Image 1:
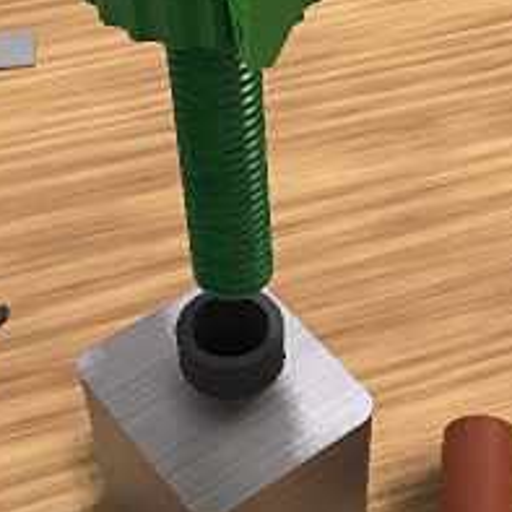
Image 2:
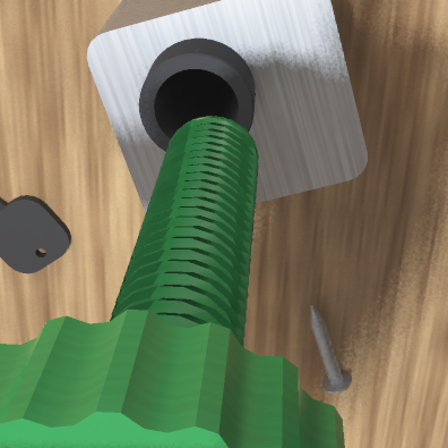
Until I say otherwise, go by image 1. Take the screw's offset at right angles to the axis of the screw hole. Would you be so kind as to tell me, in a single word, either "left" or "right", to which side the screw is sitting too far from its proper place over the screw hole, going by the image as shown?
right
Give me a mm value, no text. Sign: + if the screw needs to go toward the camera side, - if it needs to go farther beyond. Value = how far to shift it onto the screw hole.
-6
